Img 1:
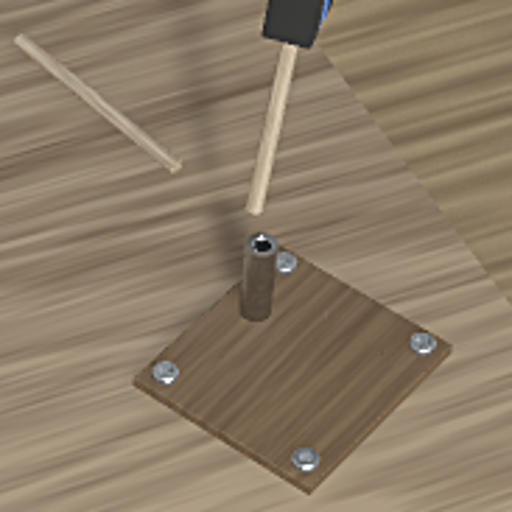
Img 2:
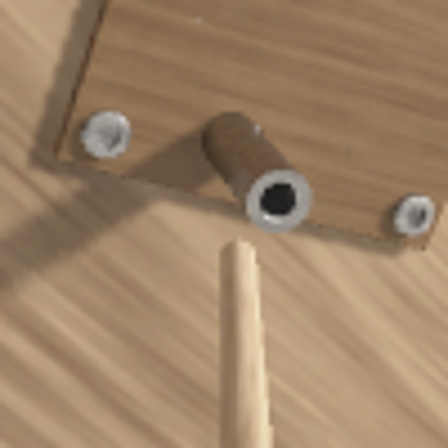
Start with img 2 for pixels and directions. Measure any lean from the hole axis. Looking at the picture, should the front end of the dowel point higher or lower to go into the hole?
higher

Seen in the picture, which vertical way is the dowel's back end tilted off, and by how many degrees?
Up, 2.8°

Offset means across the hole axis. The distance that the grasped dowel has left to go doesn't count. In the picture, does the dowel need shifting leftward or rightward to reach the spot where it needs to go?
It needs shifting rightward.

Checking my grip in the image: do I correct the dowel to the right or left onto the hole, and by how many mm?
Right, 6.6 mm

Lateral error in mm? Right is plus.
-6.6 mm

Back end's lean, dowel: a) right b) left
b

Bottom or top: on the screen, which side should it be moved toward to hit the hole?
top

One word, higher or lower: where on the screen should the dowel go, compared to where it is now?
higher
